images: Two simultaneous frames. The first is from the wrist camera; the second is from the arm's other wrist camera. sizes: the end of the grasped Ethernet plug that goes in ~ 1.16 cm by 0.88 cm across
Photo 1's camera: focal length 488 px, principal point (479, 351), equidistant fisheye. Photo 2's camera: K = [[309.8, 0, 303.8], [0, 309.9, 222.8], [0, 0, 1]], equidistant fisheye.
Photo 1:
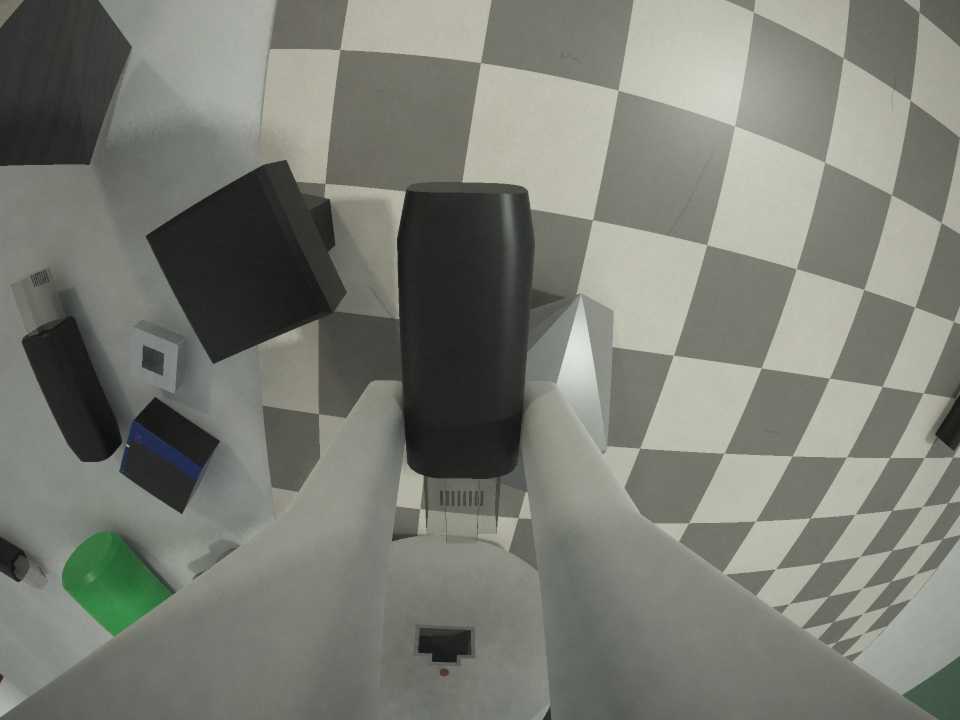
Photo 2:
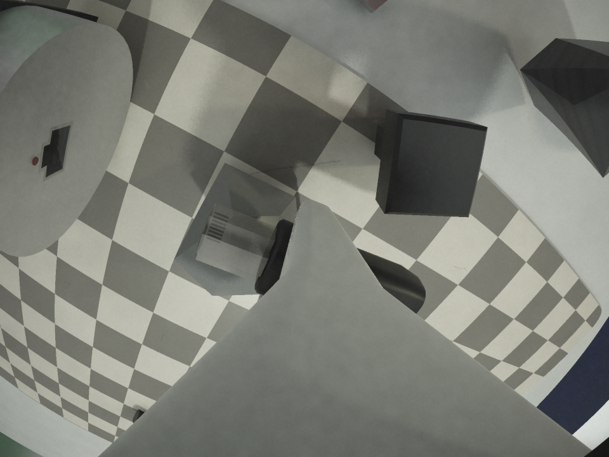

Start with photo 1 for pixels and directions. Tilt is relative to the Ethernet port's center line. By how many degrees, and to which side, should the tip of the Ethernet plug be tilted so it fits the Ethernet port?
3° to the left
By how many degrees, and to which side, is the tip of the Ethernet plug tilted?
3° to the right
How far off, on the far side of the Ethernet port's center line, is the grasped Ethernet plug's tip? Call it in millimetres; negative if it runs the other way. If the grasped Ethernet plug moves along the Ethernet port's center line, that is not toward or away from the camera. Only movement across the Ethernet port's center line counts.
-1.2
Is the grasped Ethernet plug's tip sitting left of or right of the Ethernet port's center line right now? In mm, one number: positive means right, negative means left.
1.2
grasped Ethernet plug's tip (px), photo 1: (461, 520)
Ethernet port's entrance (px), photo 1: (444, 641)
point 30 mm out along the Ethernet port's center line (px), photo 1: (451, 564)
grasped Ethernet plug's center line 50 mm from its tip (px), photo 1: (466, 218)
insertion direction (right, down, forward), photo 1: [-0.09, 0.90, 0.43]
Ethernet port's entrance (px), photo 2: (57, 150)
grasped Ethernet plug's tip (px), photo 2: (204, 230)
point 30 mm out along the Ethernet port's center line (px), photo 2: (155, 199)
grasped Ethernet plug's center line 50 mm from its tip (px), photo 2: (395, 299)
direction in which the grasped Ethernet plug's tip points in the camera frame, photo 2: [-0.91, -0.36, -0.20]
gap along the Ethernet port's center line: 43.5 mm
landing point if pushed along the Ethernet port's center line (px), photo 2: (53, 156)
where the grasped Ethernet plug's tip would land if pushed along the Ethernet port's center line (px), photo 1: (449, 646)
